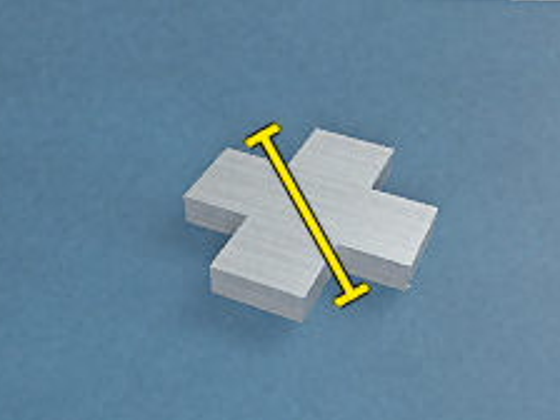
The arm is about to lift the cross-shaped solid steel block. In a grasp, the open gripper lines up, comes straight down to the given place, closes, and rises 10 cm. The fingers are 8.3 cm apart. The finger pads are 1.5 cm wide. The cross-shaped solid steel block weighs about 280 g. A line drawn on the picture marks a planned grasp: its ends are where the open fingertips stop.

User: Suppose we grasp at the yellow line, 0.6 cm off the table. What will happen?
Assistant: It's held firmly, and lifts cleanly.
